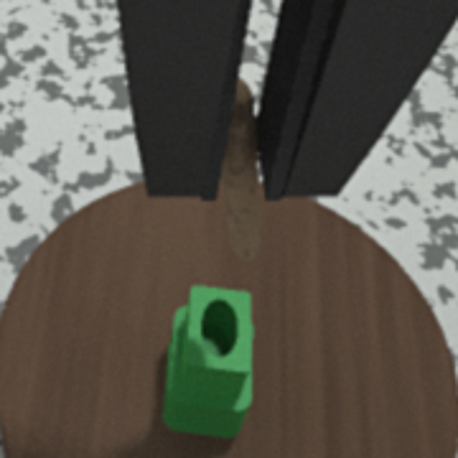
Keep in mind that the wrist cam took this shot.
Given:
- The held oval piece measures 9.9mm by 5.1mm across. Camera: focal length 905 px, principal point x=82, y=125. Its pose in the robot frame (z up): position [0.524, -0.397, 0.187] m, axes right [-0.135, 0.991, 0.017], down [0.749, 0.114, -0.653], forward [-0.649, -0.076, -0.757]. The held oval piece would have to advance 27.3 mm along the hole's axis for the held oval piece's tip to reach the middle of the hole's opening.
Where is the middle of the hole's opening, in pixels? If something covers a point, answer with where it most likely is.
x=219, y=327
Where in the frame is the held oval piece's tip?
x=245, y=234
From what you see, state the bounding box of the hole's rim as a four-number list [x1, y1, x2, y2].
[200, 299, 238, 357]
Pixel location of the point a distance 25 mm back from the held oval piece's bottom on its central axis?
x=235, y=118
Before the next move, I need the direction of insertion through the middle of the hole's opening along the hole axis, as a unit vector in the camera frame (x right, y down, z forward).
[-0.02, 0.65, 0.76]
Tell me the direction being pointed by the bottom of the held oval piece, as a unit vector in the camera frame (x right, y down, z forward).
[0.18, 0.69, 0.70]
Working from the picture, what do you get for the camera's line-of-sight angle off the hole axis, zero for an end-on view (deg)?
29.7 degrees
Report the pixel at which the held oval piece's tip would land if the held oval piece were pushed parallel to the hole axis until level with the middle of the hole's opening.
x=221, y=322
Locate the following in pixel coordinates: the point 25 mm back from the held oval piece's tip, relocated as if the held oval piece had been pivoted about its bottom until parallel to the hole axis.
x=274, y=126
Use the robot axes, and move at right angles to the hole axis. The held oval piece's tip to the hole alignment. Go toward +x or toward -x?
+x
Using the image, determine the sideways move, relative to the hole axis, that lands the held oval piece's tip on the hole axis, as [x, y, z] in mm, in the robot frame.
[1.0, -0.2, 0.0]
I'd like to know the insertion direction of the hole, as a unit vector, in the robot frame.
[0.00, 0.00, -1.00]
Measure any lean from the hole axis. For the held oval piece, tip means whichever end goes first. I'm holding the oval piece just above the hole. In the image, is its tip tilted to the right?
Yes
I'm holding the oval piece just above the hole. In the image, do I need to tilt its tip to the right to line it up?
No
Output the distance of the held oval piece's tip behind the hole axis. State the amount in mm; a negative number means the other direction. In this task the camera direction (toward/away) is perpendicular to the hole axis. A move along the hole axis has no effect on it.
+1.0
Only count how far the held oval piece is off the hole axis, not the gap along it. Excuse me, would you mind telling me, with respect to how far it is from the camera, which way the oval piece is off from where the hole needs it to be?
Too far from the camera
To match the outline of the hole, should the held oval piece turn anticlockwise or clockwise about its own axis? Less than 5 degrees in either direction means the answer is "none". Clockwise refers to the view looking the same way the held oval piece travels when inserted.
Clockwise
